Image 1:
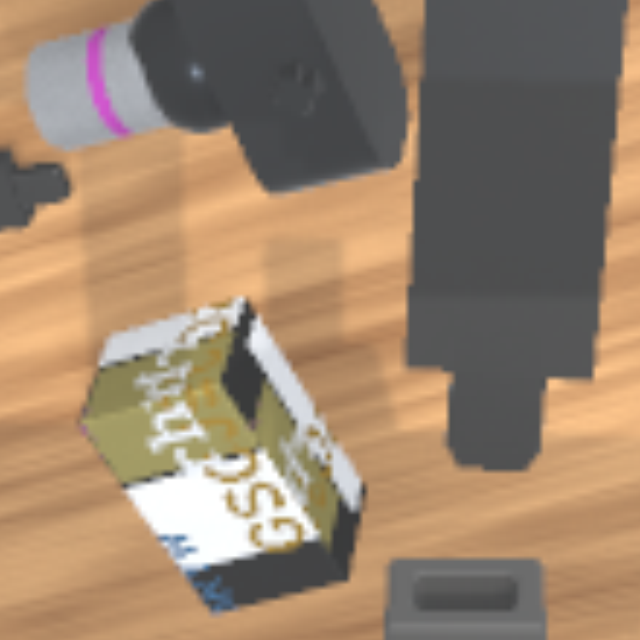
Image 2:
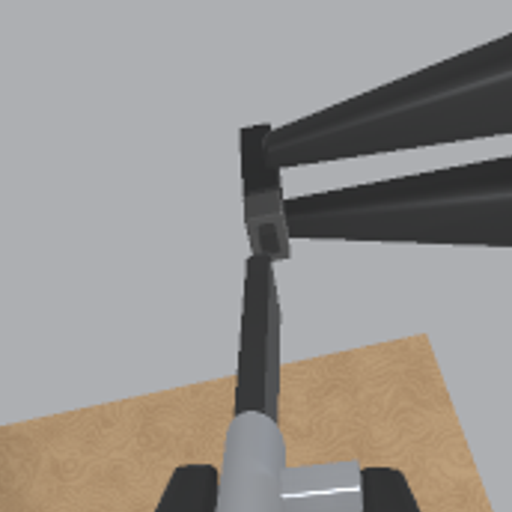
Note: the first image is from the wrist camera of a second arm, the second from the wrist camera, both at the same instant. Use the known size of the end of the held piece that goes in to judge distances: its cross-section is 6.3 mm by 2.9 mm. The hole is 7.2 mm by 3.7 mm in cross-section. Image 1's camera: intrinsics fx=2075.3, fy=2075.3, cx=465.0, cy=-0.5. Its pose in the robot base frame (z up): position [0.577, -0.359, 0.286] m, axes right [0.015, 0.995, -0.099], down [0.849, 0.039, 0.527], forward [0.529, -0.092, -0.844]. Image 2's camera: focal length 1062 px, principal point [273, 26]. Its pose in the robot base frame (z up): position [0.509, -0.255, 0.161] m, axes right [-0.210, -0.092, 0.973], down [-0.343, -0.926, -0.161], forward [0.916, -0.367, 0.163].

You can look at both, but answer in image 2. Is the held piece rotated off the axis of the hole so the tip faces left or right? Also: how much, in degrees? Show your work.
Tip at [264, 262]
50 mm back along its center line: [255, 449]
If it were straight, that would be at [282, 461]
The difference has a component of 25.6 px left
At about 7.03 px/mm, that's 25.6 / 7.03 = 3.6 mm
Its tail end leans asin(3.6 / 50) = 4° that way, so its tip points right
=> Right, 4°
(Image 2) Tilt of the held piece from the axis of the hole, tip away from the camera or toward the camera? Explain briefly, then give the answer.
If it were straight, the held piece would be seen about 34° from end-on
It's seen about 31° from end-on
Its tail end leans 34 - 31 = 3° toward the camera, so its tip points away from the camera
=> Away
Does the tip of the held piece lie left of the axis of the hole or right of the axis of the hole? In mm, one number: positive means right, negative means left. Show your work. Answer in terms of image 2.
Tip at [264, 262], hole at [268, 240]
Gap along the axis ≈ 9.9 mm
Pushed straight in, it lands at [262, 233]
Its miss has a component of 5.0 px left
Scale that way ≈ 5.11 px/mm
Offset = 5.0 / 5.11 = 1.0 mm
=> -1.0
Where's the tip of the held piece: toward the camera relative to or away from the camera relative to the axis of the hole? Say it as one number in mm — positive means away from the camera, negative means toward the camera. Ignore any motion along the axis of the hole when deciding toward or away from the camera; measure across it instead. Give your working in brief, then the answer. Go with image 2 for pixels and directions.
Image 2: tip at [264, 262], hole at [268, 240]
Image 1: tip at [491, 461], hole at [465, 590]
Let g be the gap along the axis, d the offset away from image 2's camera, and s the offset to the right in image 2
s ≈ -1.0 mm
In image 2 it looks 4.0 mm out along the axis: 0.54 g + 0.84 d = 4.0
In image 1 it looks 8.2 mm out along the axis: 0.78 g + 0.07 d - 0.63 s = 8.2
Solving: g = 9.8 mm, d = -1.6 mm
=> -1.6
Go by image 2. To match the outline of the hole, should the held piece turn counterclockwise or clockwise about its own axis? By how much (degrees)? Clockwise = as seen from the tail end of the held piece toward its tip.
Counterclockwise, 2°
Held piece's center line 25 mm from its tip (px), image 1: [517, 115]
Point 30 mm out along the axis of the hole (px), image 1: [465, 201]
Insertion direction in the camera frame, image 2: [-0.06, -0.36, 0.93]
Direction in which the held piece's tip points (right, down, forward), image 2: [0.02, -0.32, 0.95]
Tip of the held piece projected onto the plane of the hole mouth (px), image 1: [491, 582]
